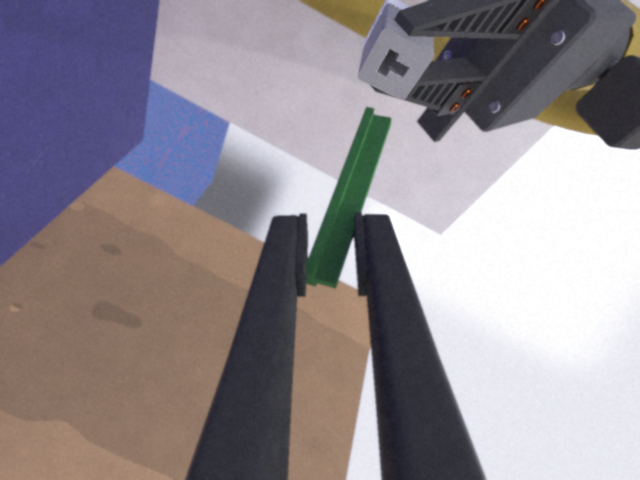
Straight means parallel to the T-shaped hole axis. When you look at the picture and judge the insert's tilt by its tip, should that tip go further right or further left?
The tip should go further left.
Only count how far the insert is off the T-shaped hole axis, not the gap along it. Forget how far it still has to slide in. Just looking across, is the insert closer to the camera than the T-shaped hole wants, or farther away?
farther away
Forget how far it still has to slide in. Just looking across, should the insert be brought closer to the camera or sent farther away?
closer
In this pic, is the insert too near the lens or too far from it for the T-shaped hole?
Too far
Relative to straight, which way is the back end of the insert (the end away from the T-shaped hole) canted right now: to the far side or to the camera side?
Far side
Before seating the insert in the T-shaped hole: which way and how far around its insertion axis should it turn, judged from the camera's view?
clockwise 25°
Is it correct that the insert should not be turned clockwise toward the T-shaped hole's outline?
No
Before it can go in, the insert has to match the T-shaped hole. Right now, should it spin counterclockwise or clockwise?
clockwise
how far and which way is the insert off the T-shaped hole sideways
3 mm left
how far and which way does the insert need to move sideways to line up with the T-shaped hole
3 mm right
